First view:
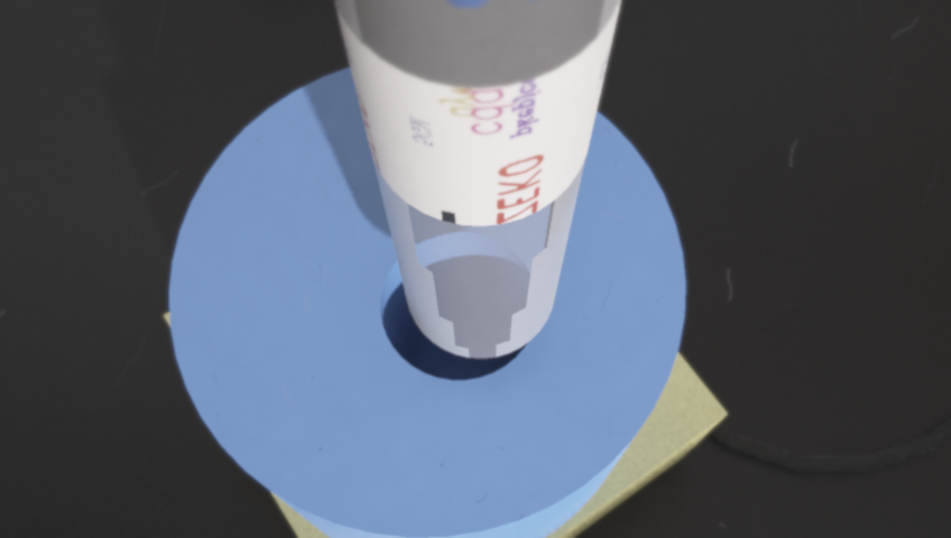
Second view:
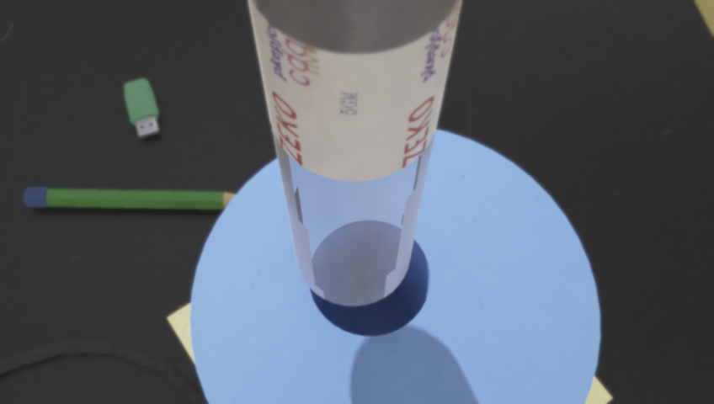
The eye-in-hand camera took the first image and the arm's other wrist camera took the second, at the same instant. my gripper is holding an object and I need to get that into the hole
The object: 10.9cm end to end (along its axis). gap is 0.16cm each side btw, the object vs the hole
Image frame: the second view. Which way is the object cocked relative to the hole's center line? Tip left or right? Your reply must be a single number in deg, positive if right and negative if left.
0
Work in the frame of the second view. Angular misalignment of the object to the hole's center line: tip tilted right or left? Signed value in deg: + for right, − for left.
0
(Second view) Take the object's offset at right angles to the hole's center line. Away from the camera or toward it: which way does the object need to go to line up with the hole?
toward
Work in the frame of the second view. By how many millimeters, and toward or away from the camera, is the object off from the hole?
1.2 mm away from the camera.
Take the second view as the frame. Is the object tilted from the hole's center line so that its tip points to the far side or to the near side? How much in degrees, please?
near side, 2°
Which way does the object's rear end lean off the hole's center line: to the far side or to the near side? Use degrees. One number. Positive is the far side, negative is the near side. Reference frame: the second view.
2
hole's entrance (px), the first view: [459, 303]
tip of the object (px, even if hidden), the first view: [480, 287]
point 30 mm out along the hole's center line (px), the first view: [455, 231]
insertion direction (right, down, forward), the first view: [0.00, 0.37, 0.93]
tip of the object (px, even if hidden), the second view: [353, 252]
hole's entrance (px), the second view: [369, 276]
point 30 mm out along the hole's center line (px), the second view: [372, 223]
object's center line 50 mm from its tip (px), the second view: [354, 121]
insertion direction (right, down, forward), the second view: [0.00, 0.41, 0.91]
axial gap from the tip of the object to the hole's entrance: 1.13 cm
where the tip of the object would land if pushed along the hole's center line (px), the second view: [353, 270]
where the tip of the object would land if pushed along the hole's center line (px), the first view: [480, 311]
